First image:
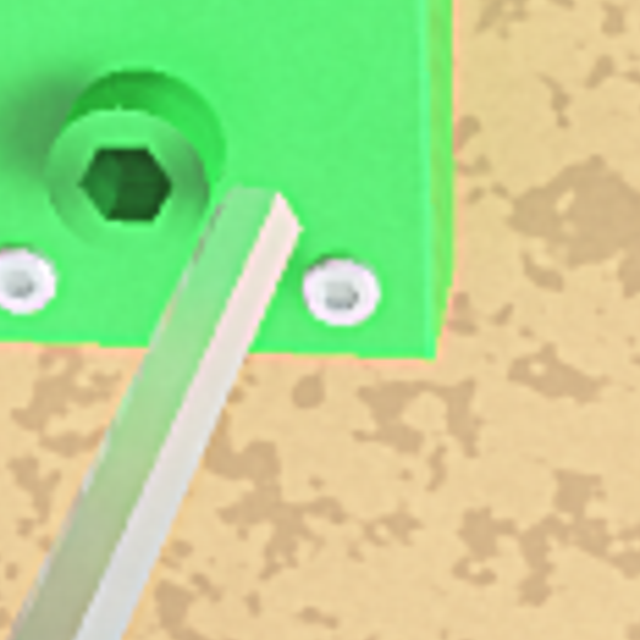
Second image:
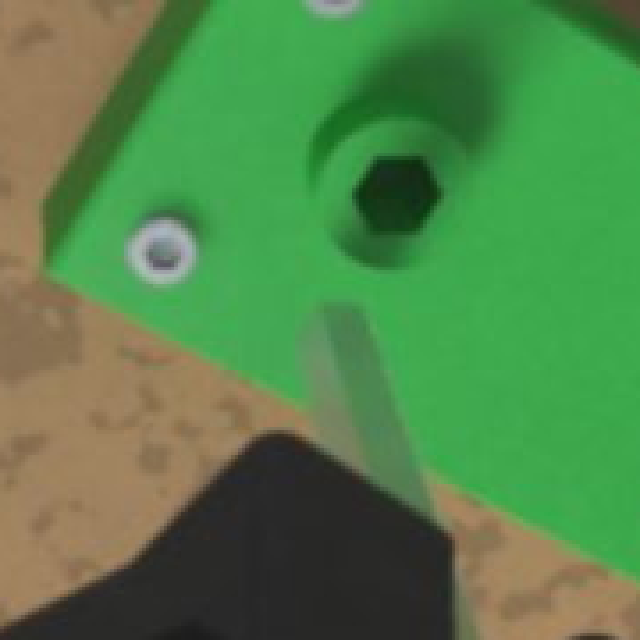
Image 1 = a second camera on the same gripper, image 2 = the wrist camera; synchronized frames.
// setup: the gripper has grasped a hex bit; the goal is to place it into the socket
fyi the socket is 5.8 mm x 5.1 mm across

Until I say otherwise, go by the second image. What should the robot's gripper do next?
Tilt the hex bit's back end 9° farther from the camera, pivoting on its tip. Twist it 5° counterclockwise, as seen from its back end. Move the hex bit 6.5 mm right and 5.6 mm closer to the camera. Then slide it straight in.
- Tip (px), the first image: [257, 217]
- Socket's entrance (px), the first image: [126, 184]
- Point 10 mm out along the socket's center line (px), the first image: [89, 265]
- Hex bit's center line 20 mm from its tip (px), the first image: [157, 434]
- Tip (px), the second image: [334, 337]
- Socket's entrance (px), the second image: [397, 195]
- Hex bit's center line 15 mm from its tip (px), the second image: [357, 411]
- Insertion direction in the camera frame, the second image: [-0.13, -0.40, 0.91]
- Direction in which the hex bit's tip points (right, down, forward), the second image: [-0.09, -0.26, 0.96]
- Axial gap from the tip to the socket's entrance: 4.3 mm
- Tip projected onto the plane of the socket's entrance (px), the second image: [326, 309]
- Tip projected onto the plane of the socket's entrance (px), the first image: [269, 183]
